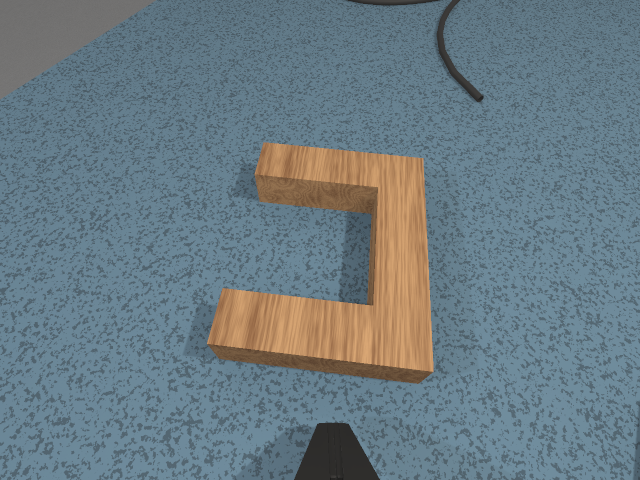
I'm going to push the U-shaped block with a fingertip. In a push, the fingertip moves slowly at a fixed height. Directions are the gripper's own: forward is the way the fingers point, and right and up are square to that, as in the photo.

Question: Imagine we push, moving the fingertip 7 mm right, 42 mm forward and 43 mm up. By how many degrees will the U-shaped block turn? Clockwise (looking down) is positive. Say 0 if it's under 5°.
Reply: 0
